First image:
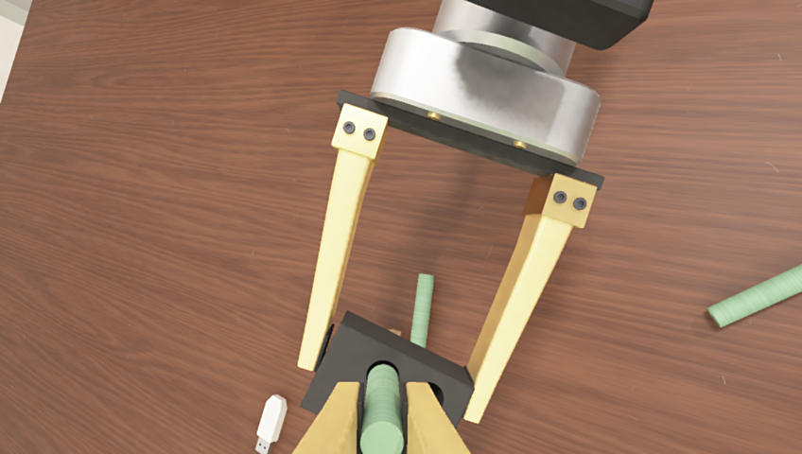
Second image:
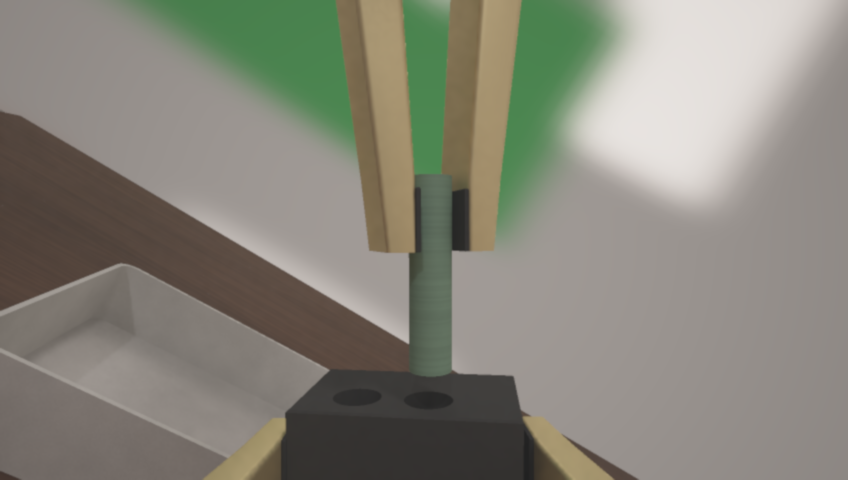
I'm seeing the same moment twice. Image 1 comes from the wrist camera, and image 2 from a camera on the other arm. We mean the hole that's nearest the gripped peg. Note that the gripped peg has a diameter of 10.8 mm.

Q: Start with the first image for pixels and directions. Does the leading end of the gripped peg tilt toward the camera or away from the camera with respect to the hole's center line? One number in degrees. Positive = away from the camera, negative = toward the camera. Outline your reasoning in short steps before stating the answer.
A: If it were straight, the gripped peg would be seen about 18° from end-on
It's seen about 18° from end-on
Its rear end leans 18 - 18 = 0°
Answer: 0
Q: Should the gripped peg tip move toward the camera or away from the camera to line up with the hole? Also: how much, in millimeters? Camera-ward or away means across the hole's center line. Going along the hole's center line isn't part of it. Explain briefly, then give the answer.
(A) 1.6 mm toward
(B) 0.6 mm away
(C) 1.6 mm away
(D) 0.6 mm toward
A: The first image: leading end at [382, 379], hole at [382, 377]
The second image: leading end at [430, 369], hole at [428, 399]
Let g be the gap along the axis, d the offset away from the first image's camera, and s the offset to the right in the first image
s ≈ 0.1 mm
In the first image it looks 1.0 mm out along the axis: 0.3 g + 0.95 d = 1.0
In the second image it looks 7.3 mm out along the axis: 0.94 g + 0.32 d - 0.11 s = 7.3
Solving: g = 8.3 mm, d = -1.6 mm
Answer: C
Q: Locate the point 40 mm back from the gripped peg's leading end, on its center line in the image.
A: [382, 428]
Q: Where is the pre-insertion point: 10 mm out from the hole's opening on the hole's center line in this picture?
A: [382, 386]
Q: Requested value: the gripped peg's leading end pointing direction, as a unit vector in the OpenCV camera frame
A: [-0.03, 0.01, 1.00]
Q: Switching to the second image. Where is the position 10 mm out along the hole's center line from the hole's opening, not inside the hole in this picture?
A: [428, 361]
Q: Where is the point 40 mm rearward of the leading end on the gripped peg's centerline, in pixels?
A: [430, 210]
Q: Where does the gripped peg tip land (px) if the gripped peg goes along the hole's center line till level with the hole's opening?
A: [430, 402]
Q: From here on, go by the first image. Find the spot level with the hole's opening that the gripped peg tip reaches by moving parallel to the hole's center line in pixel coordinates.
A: [383, 372]
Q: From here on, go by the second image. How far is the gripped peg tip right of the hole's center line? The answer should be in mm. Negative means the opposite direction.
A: 0.5
